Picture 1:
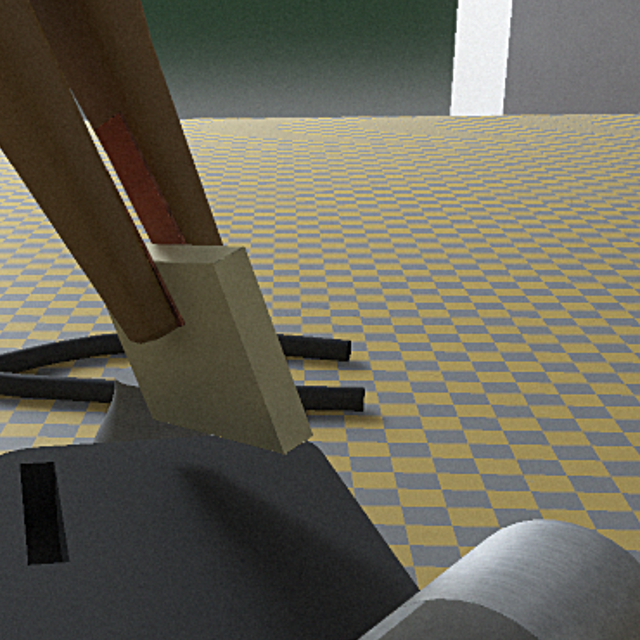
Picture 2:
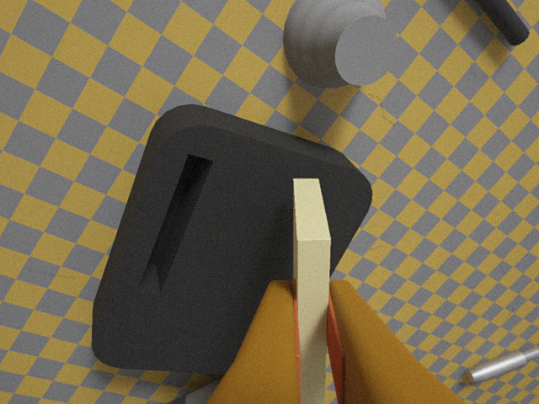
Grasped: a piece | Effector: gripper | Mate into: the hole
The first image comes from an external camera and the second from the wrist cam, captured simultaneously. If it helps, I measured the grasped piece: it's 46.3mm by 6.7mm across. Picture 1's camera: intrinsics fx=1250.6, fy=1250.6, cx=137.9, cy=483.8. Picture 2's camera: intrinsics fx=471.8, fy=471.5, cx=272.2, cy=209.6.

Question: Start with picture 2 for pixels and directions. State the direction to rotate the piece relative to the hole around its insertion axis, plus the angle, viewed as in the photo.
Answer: clockwise, 24.3°
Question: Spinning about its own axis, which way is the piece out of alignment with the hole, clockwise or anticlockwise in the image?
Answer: It's out anticlockwise.
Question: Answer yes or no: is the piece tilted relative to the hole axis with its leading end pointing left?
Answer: no
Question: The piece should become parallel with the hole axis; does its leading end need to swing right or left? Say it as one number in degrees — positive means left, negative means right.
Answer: 14.6
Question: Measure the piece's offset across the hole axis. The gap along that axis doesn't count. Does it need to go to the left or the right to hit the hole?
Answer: left
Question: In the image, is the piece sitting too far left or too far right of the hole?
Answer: Right
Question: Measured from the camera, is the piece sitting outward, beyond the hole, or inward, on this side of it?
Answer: Outward
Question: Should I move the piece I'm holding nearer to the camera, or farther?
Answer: I should move it nearer.
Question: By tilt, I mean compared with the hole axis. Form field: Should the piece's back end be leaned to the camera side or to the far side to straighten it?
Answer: The back end should be leaned 14.2° to the far side.
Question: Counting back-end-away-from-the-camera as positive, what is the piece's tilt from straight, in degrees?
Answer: -14.2 degrees
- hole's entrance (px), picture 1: [42, 508]
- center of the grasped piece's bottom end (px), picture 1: [227, 427]
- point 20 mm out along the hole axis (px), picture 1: [36, 407]
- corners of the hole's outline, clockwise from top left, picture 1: [19, 463], [54, 461], [69, 562], [28, 565]
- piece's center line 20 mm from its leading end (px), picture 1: [190, 334]
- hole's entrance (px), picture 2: [173, 229]
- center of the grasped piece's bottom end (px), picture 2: [305, 253]
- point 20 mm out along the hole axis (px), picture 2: [182, 273]
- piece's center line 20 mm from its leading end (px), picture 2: [308, 291]
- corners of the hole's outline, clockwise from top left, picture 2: [188, 153], [213, 160], [160, 293], [137, 290]
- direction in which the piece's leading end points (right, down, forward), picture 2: [0.02, -0.40, 0.92]
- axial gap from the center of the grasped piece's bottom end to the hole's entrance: 11 mm
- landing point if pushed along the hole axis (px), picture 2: [292, 232]
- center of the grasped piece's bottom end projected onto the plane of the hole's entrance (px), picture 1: [226, 480]
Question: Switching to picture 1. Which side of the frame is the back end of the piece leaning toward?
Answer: Left
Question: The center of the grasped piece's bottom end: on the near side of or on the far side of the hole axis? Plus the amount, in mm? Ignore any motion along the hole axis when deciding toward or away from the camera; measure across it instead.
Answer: 11 mm to the far side
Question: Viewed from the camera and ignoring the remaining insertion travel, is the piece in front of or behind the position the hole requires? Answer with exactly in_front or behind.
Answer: behind
